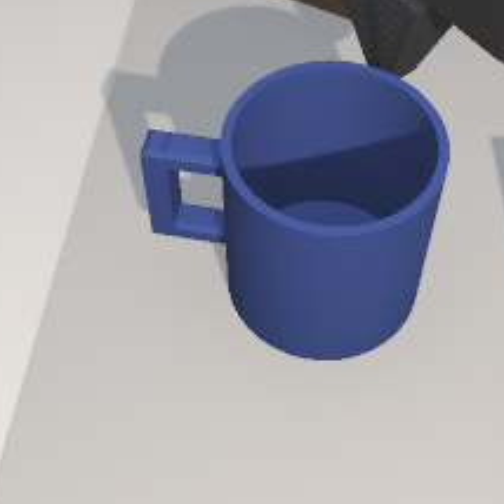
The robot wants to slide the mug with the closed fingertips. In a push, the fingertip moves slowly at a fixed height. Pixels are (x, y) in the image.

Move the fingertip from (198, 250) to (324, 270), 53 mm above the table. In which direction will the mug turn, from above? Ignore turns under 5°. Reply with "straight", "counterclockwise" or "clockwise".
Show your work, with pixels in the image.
In the image, it goes mostly right.
The center of mass is at (310, 222). Projected to the push's height, it's at (312, 189).
The push's line passes below the center of mass.
Pushing right, below the center of mass, turns it counterclockwise.
Answer: counterclockwise
